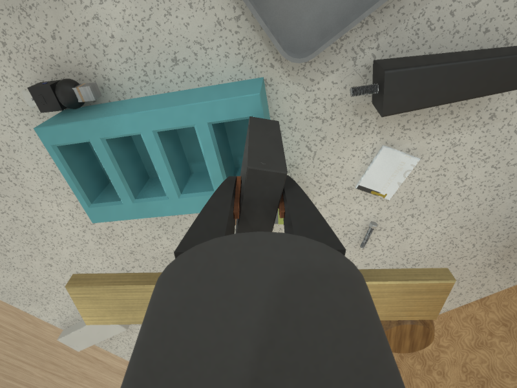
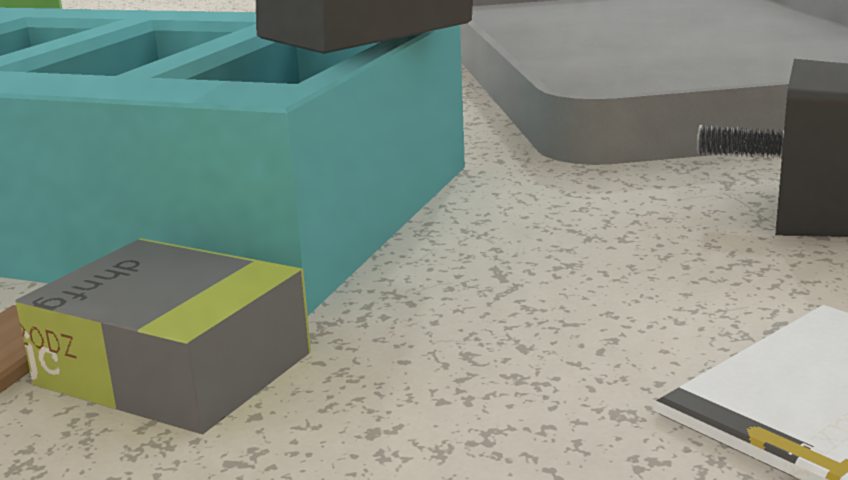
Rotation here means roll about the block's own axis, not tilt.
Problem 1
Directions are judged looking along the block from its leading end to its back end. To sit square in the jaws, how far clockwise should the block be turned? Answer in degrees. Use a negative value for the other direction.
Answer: 11
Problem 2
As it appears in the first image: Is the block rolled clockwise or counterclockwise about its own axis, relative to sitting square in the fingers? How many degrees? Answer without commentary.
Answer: 11 deg clockwise
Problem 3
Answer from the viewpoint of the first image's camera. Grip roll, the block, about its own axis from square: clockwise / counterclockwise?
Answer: Clockwise
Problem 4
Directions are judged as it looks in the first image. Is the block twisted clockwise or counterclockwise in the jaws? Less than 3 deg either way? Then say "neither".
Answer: Clockwise
